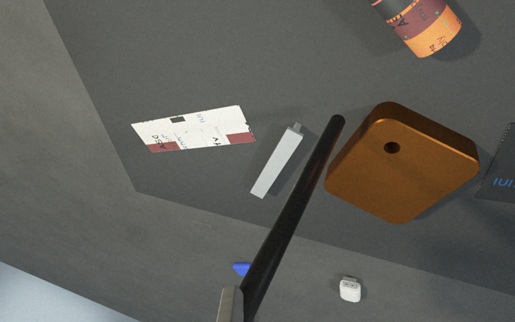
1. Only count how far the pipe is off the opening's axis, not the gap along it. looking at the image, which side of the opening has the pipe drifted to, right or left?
left

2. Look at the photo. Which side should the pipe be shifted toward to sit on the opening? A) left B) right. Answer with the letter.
B

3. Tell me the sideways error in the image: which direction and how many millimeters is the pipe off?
Left, 27.8 mm

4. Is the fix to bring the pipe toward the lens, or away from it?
Away from the lens, 15.7 mm.

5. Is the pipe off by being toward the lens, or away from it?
Toward the lens, 15.7 mm.

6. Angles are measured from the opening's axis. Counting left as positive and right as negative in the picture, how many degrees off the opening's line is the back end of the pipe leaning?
6°

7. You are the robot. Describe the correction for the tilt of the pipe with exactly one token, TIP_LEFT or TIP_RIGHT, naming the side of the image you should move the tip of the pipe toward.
TIP_LEFT

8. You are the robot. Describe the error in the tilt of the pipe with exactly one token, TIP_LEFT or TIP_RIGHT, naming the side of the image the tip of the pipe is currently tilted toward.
TIP_RIGHT

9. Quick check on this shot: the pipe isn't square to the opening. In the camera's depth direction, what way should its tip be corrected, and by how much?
Toward the camera, 5°

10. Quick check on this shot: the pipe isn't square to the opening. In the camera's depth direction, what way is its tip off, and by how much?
Away from the camera, 5°

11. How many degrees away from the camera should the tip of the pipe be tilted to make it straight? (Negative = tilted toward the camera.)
-5°
